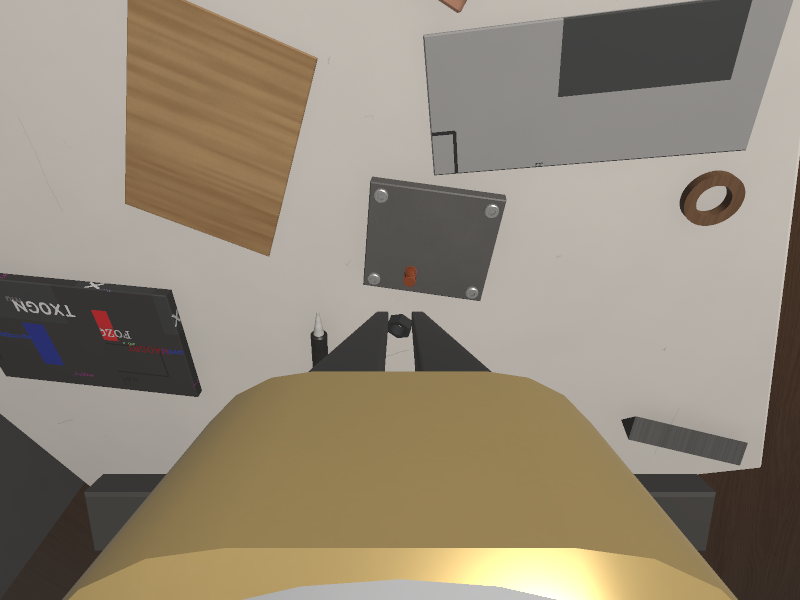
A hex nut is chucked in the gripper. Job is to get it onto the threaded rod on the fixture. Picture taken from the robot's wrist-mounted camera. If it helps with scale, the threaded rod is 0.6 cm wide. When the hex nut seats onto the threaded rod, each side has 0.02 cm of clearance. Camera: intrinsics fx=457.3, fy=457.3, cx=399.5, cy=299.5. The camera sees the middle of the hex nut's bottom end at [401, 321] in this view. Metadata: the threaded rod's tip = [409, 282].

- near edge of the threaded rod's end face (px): [410, 277]
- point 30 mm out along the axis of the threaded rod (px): [403, 321]
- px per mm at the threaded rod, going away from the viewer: 1.7
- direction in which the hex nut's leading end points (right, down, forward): [0.28, -0.69, 0.67]
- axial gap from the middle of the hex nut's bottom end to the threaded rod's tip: 26.5 mm
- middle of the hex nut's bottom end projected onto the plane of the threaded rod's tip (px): [406, 287]
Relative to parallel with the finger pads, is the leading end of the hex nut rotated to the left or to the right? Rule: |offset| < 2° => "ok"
right
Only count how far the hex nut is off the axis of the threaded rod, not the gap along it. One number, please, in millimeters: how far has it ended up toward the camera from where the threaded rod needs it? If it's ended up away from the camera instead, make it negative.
-3.3 mm
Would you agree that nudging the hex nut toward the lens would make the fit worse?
No
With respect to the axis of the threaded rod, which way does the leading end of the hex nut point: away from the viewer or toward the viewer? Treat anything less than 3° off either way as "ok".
toward
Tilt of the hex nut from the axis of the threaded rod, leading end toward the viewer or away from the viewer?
toward
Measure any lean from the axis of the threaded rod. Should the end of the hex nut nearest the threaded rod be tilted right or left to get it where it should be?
left
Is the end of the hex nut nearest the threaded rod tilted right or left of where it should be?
right
